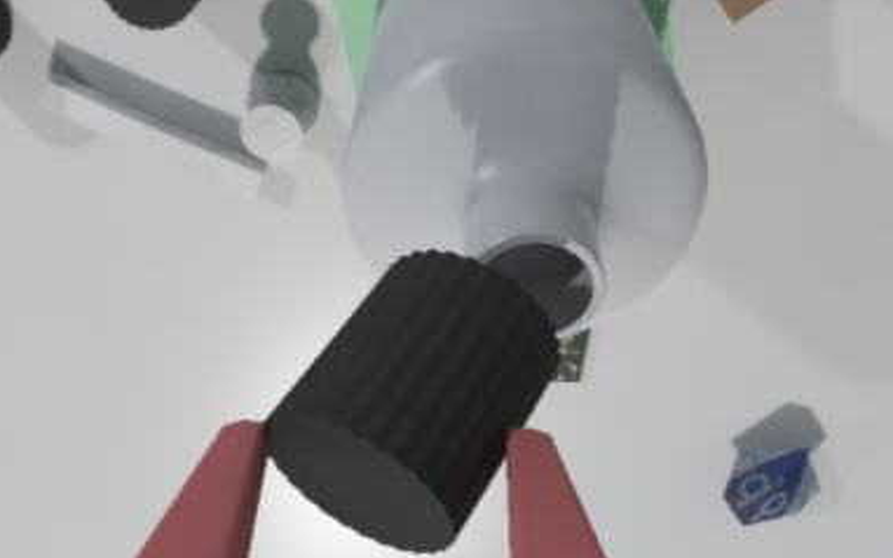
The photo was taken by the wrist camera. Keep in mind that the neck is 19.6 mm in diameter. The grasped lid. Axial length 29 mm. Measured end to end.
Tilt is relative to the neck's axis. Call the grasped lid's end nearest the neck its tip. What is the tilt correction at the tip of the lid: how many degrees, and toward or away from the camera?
11.2° away from the camera
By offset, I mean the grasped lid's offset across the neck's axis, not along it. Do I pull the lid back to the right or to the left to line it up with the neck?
right
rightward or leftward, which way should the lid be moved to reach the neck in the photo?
rightward
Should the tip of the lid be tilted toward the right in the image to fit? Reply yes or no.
no
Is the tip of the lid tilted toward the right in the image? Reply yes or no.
yes
